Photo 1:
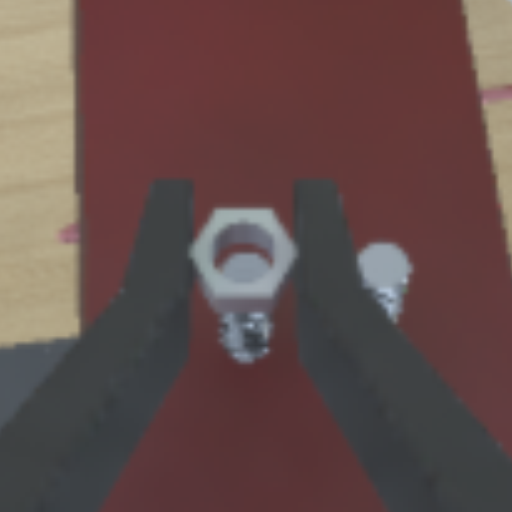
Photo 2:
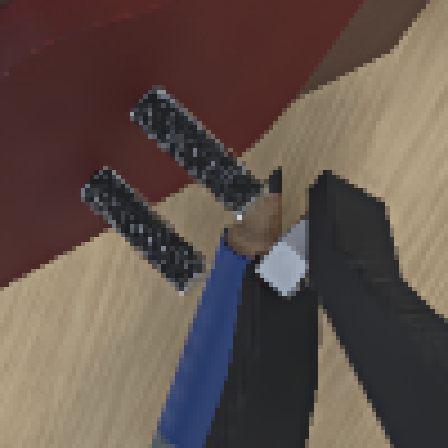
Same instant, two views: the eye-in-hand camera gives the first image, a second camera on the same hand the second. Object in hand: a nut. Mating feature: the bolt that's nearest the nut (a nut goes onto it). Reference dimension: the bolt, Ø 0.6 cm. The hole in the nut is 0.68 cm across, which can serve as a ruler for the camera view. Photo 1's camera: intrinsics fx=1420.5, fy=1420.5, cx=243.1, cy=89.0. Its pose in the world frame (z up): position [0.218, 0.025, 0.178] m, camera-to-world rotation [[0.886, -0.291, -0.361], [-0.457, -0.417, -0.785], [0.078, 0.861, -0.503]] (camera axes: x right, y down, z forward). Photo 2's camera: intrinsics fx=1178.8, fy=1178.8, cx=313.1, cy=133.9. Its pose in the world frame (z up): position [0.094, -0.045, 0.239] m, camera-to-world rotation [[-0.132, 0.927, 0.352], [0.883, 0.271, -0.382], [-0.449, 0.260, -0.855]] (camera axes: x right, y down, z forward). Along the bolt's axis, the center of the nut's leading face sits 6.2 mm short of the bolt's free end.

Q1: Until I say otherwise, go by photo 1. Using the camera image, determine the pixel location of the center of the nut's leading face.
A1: [243, 271]
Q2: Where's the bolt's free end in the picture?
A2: [246, 275]
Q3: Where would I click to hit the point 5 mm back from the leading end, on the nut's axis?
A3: [243, 252]
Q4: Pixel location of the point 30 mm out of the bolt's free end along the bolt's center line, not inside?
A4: [247, 146]
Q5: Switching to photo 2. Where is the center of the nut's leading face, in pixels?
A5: [283, 241]
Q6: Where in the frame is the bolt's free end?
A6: [254, 204]
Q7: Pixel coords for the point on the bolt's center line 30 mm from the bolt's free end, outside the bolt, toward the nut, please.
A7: [430, 371]
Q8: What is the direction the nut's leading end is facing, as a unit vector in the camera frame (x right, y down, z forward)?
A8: [-0.72, -0.67, 0.18]
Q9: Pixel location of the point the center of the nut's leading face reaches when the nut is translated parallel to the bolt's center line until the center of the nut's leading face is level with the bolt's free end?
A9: [248, 207]
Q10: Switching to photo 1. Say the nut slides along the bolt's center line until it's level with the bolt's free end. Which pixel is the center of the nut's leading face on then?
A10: [243, 294]
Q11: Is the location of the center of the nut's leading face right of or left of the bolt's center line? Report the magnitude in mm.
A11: left, 0.3 mm
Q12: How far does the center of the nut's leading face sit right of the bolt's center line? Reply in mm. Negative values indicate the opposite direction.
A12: -0.3
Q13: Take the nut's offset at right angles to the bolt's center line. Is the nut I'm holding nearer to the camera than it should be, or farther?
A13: It's nearer than it should be.
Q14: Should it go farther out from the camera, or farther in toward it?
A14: Farther out from the camera, 2.2 mm.
